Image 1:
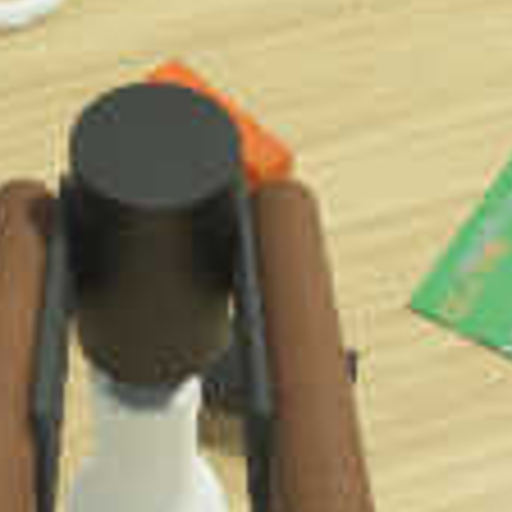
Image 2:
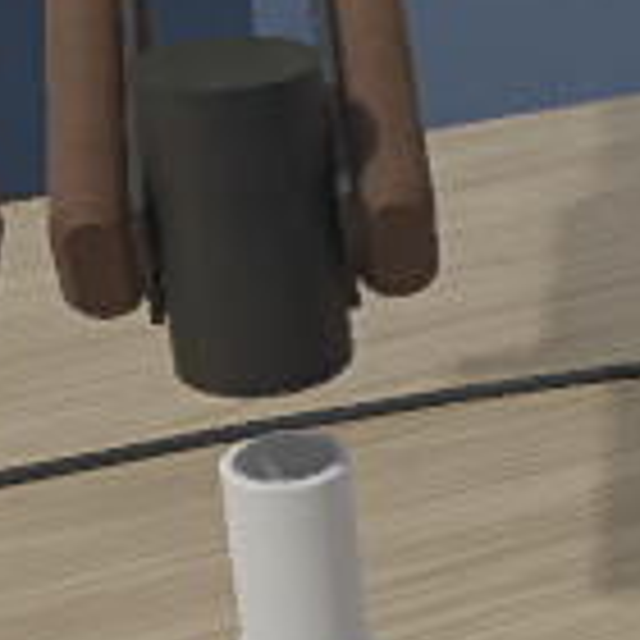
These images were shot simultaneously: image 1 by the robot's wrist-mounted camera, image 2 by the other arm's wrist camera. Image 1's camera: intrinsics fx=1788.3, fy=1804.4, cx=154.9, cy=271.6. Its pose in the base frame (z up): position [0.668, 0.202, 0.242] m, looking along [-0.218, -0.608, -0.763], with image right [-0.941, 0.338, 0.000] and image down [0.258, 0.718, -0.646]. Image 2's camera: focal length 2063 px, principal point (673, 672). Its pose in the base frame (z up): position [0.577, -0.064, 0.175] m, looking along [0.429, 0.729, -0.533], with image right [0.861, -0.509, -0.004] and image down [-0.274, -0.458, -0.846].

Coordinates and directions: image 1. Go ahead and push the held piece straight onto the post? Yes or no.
No. Move the held piece 0.8 mm to the left and 1.3 mm further from the camera. Then push it straight on.
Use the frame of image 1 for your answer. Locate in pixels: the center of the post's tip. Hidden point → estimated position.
(143, 369)
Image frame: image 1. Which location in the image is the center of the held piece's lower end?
(150, 327)
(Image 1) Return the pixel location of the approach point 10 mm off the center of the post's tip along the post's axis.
(143, 308)
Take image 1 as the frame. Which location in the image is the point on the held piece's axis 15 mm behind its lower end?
(153, 226)
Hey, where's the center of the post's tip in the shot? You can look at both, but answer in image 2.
(285, 458)
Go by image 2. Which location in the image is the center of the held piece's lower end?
(265, 362)
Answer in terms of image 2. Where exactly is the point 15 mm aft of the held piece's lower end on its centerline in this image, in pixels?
(242, 196)
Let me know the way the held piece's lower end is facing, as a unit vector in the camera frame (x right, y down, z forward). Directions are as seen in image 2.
[0.02, 0.84, 0.54]
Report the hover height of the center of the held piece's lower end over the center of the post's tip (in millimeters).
8.6
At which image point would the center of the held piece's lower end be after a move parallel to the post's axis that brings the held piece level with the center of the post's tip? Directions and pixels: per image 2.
(275, 452)
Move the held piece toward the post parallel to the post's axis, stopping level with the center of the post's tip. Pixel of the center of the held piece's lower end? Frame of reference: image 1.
(151, 379)
